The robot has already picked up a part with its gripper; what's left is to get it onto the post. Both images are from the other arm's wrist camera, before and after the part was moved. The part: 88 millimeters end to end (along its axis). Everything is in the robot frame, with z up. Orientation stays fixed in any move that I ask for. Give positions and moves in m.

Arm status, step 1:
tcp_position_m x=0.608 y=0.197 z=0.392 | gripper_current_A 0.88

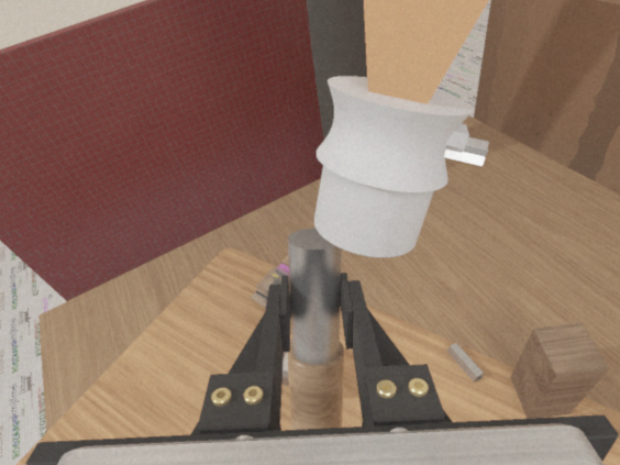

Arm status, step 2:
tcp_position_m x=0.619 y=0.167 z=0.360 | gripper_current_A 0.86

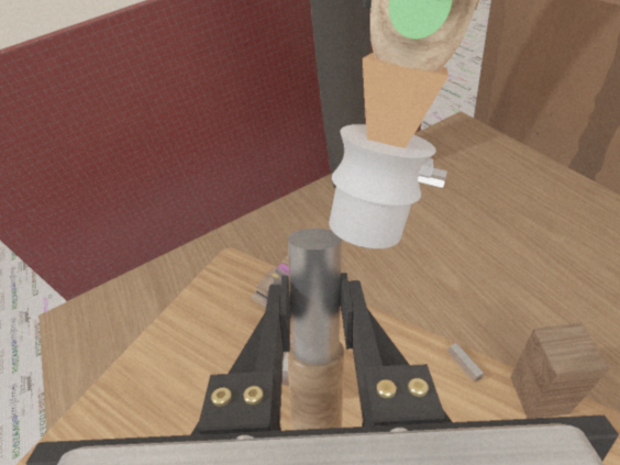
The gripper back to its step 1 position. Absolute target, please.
x=0.608 y=0.197 z=0.392
